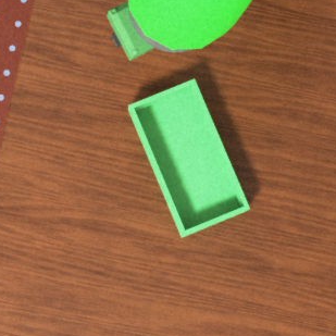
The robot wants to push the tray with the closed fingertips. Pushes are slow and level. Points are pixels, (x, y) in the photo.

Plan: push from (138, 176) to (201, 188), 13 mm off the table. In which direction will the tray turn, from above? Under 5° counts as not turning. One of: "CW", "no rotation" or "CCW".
CCW

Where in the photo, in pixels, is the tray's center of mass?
(187, 159)

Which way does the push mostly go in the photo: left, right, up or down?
right
